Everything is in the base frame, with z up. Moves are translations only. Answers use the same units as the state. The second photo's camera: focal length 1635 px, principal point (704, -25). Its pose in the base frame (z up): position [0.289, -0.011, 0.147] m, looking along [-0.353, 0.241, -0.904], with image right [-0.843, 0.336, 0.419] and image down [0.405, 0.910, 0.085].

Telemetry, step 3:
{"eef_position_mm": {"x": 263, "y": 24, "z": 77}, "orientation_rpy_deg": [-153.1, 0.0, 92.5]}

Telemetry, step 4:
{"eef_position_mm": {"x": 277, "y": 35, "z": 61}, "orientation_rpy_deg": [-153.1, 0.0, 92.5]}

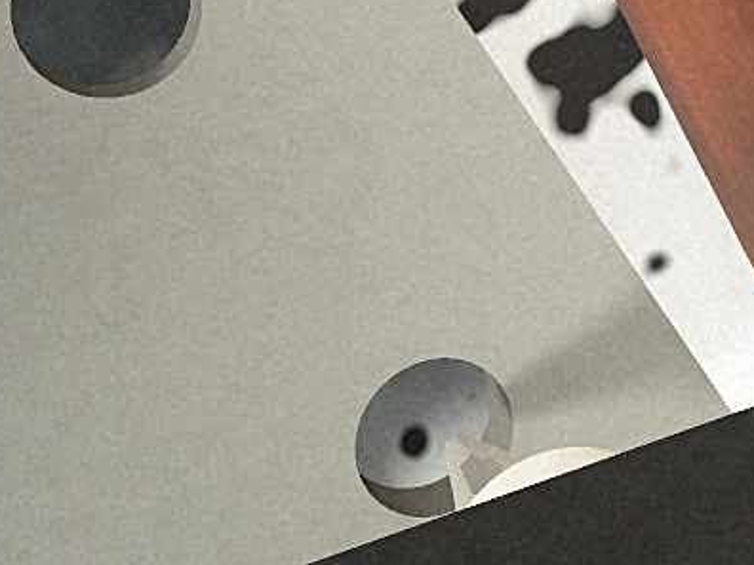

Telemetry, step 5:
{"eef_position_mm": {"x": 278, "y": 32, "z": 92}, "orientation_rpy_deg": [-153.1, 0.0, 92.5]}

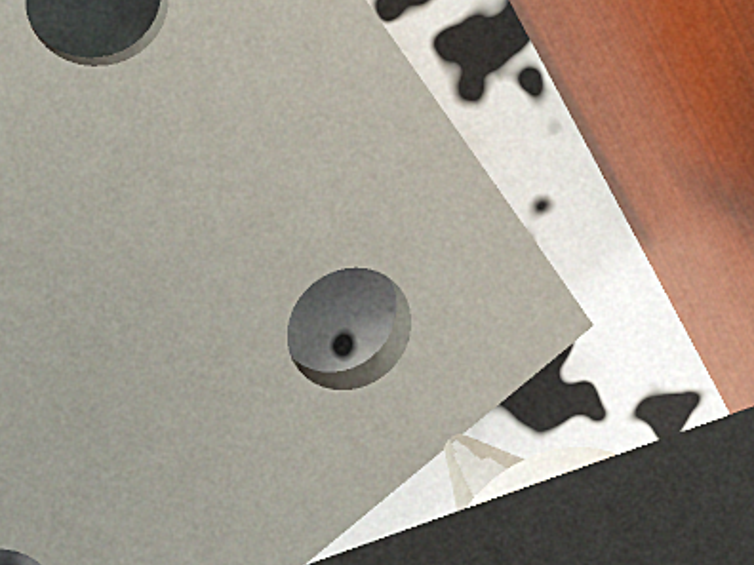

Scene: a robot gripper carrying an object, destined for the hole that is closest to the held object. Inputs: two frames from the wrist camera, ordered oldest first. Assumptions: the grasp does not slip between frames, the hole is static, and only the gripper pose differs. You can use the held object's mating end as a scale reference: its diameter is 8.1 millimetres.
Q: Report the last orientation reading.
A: [-153.1, 0.0, 92.5]
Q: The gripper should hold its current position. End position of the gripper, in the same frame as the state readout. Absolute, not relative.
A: {"x": 278, "y": 32, "z": 92}
